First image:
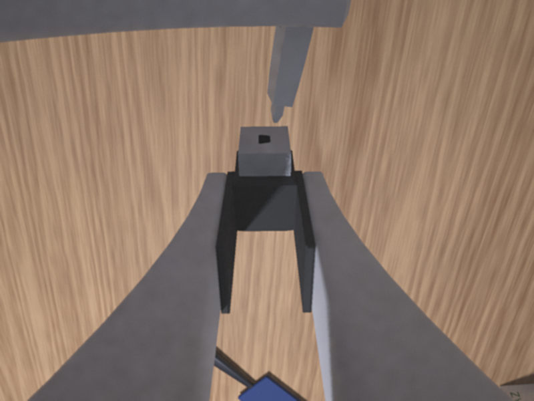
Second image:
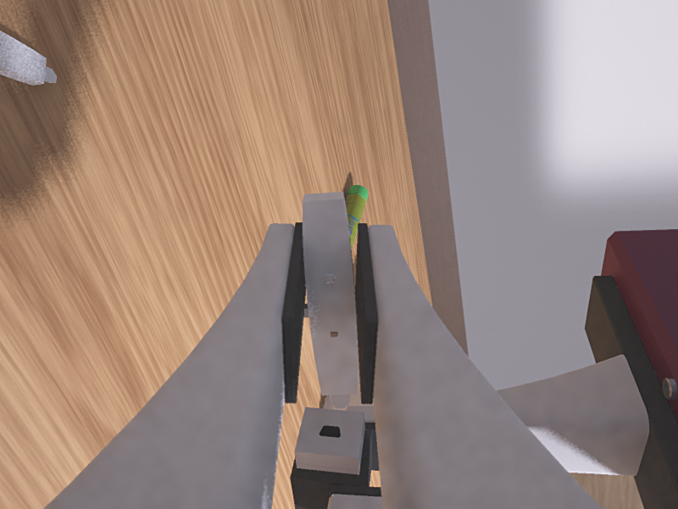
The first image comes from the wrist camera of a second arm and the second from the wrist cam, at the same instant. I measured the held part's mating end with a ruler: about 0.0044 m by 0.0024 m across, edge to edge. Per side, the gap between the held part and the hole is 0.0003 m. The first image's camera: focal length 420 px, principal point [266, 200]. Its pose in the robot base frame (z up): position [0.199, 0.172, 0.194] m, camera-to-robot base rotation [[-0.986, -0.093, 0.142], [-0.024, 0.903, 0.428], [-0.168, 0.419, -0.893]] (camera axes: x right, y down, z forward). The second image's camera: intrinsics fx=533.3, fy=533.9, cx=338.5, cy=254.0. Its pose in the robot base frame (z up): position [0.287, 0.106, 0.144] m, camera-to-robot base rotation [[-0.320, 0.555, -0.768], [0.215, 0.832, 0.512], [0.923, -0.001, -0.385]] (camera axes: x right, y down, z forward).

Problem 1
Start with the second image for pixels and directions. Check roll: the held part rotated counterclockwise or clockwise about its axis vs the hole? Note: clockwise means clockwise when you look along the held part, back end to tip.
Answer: counterclockwise
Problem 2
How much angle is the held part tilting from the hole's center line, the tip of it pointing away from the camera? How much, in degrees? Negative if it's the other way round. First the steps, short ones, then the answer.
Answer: If it were straight, the held part would be seen about 39° from end-on
It's seen about 50° from end-on
Its back end leans 50 - 39 = 11° farther from the camera, so its tip points closer to the camera
Answer: -11
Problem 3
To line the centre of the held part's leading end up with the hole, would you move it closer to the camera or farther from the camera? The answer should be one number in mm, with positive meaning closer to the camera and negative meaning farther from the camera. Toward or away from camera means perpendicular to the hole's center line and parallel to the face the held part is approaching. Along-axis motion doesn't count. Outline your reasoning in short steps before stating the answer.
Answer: The second image: tip at [340, 406], hole at [330, 431]
The first image: tip at [275, 121], hole at [264, 139]
Let g be the gap along the axis, d the offset away from the second image's camera, and s the offset to the right in the second image
s ≈ 2.8 mm
In the second image it looks 5.1 mm out along the axis: 0.6 g + 0.8 d - 0.01 s = 5.1
In the first image it looks 4.1 mm out along the axis: 0.89 g + 0.1 d - 0.45 s = 4.1
Solving: g = 5.8 mm, d = 2.1 mm
Answer: 2.1
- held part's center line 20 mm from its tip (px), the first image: [292, 32]
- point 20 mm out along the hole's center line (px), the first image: [263, 57]
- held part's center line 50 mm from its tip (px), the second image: [323, 198]
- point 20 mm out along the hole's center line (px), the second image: [325, 371]
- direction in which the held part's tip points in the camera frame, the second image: [0.07, 0.91, 0.41]
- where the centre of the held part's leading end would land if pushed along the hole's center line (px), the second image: [341, 422]
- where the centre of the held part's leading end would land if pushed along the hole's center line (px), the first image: [275, 143]
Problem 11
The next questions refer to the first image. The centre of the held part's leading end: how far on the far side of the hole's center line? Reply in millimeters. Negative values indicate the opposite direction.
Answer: -2.3
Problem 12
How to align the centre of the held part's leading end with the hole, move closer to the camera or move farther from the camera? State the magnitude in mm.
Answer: farther, 2.3 mm
